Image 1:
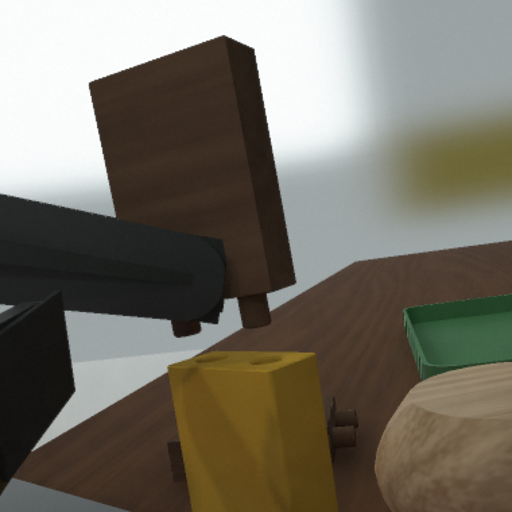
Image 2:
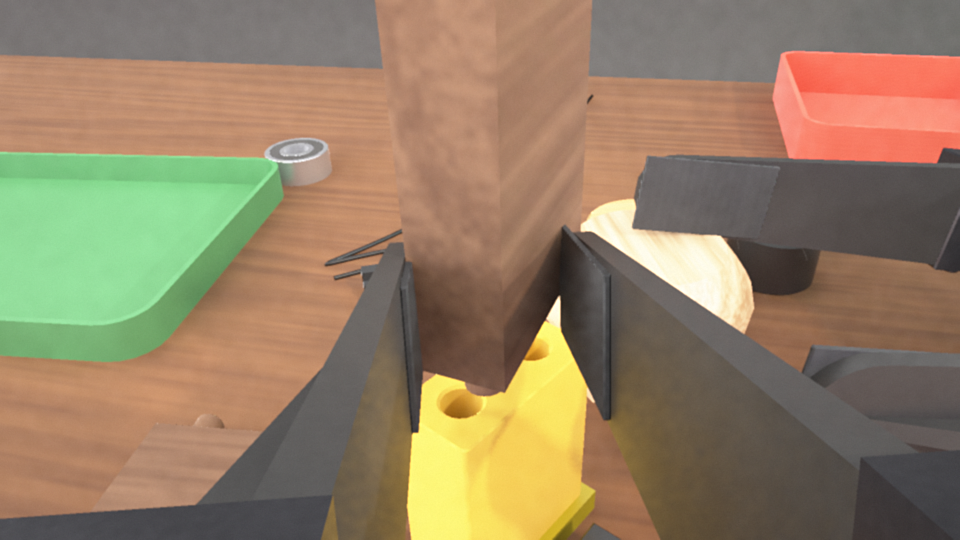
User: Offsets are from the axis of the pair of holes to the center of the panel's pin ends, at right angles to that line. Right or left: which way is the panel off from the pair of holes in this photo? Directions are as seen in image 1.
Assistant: It's off to the left.
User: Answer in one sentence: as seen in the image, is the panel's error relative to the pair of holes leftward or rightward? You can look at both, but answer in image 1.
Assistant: Its error is leftward.
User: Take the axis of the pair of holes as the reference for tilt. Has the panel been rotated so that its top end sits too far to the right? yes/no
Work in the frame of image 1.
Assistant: no
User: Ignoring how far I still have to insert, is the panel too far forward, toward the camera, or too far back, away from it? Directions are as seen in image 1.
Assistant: It's too far forward.
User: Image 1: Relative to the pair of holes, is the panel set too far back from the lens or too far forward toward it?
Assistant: Too far forward toward the lens, 2 mm.
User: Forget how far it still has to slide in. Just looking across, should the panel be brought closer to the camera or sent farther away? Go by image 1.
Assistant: farther away
